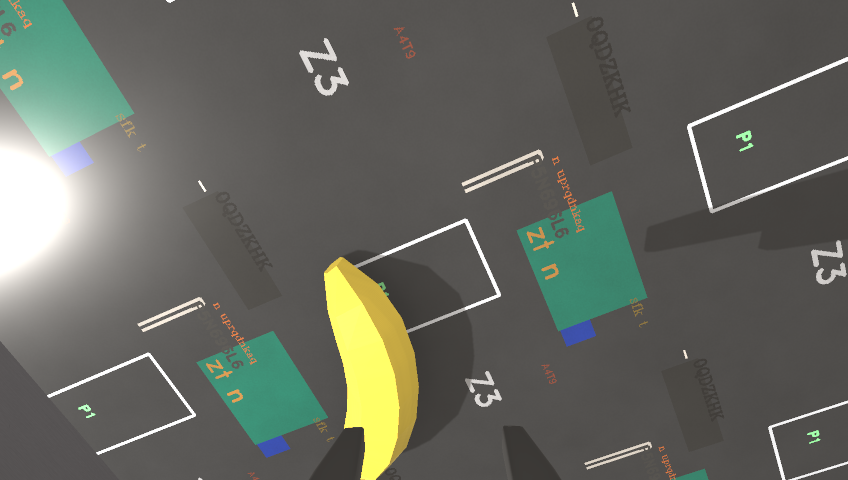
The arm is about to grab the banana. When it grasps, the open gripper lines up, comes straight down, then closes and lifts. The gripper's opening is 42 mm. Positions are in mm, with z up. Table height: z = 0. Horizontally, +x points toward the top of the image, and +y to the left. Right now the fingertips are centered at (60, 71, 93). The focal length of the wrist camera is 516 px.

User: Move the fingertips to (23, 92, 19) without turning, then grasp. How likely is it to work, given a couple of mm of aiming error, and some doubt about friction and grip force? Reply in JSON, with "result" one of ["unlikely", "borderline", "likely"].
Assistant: {"result": "borderline"}
